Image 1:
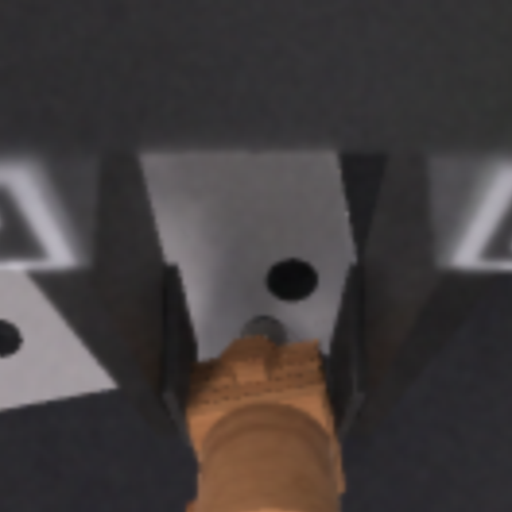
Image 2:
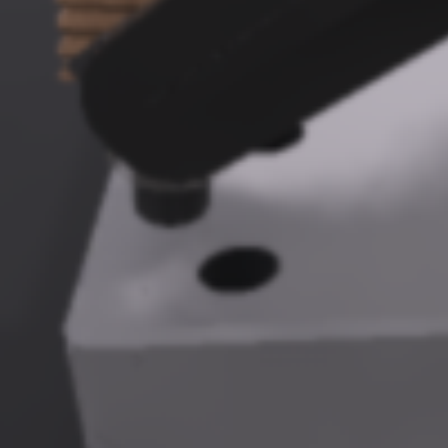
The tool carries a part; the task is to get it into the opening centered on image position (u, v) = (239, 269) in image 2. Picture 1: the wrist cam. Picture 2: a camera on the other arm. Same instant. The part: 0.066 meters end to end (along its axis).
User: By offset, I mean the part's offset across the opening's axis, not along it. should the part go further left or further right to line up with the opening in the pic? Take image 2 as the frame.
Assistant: further right
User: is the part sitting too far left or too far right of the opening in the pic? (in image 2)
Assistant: too far left
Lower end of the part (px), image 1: (263, 335)
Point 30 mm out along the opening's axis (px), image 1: (296, 377)
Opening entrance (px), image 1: (291, 280)
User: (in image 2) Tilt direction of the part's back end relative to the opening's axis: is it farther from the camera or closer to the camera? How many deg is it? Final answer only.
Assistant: 4° closer
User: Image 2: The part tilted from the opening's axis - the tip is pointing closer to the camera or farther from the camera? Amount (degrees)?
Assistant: 4° farther
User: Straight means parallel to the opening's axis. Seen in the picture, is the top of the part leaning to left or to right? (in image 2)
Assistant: right
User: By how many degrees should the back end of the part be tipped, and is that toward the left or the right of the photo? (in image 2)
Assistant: 7°, toward the left.
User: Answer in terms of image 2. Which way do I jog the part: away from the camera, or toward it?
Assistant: toward
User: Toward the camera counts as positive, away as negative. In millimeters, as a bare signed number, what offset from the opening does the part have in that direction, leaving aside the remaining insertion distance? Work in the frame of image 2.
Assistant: -9.0
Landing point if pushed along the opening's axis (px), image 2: (176, 238)
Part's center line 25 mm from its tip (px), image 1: (265, 404)
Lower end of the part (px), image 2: (171, 206)
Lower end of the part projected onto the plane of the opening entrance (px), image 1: (263, 322)
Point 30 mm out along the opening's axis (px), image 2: (206, 52)
